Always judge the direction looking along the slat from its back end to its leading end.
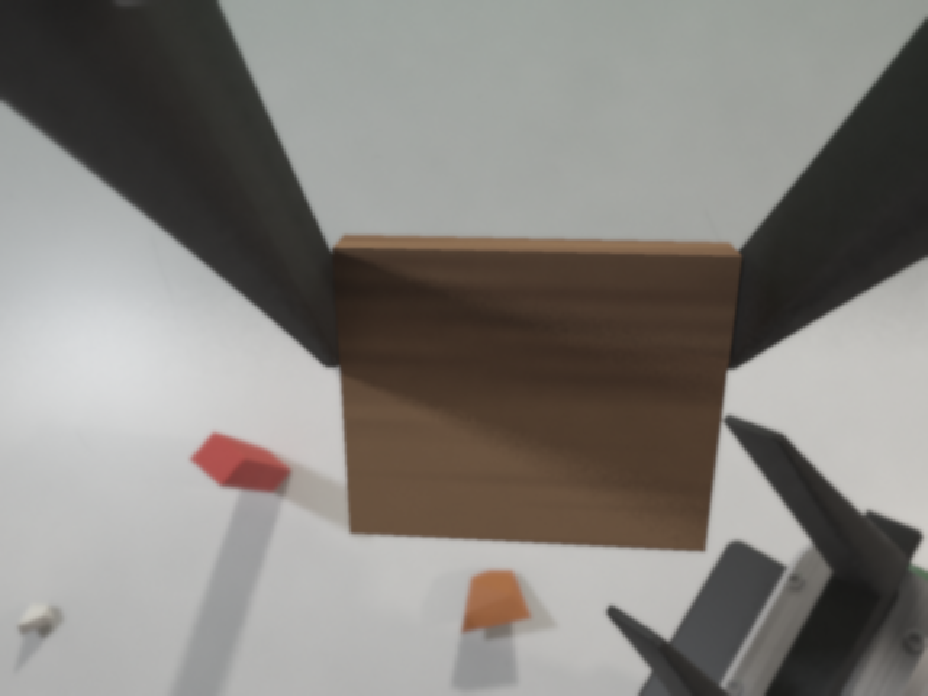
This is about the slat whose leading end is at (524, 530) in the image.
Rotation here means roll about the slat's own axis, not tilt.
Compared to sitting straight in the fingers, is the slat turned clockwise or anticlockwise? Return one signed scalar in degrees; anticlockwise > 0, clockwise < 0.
-4
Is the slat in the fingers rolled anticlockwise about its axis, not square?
No
